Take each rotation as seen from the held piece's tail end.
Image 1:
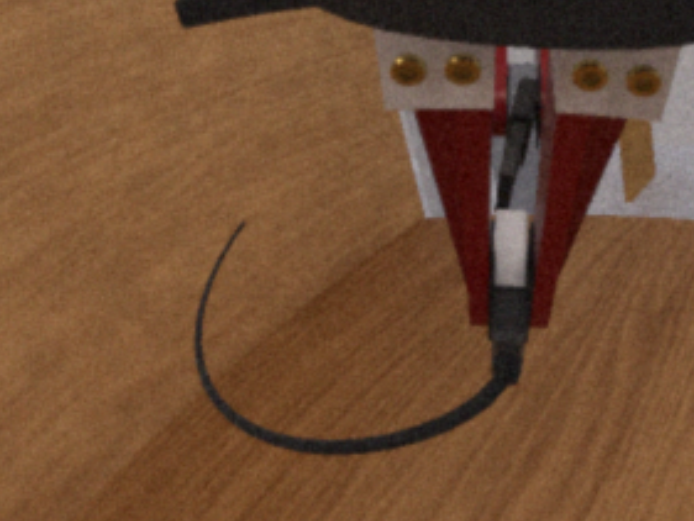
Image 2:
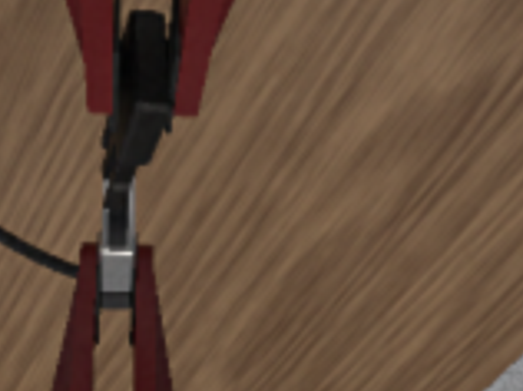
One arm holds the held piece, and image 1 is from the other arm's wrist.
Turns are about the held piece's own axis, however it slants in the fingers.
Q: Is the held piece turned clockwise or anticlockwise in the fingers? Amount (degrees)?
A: Anticlockwise, 4 degrees

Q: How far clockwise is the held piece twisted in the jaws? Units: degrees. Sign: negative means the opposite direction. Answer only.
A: -4
